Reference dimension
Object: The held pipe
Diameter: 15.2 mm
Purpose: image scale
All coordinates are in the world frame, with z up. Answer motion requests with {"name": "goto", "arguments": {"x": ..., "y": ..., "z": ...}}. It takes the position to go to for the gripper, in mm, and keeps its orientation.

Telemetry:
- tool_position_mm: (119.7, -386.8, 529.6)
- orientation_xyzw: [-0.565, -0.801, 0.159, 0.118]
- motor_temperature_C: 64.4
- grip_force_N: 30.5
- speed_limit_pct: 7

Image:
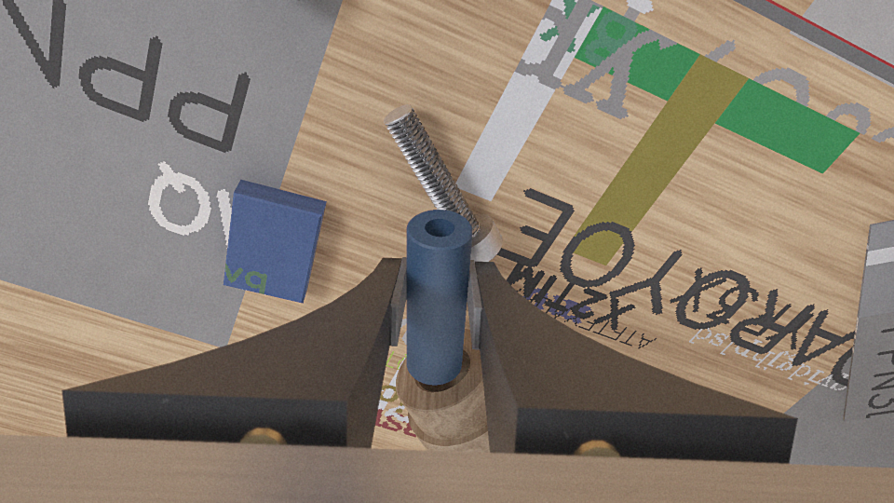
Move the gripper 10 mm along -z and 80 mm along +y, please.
{"name": "goto", "arguments": {"x": 119.7, "y": -306.8, "z": 519.6}}
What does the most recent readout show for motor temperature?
64.4 C
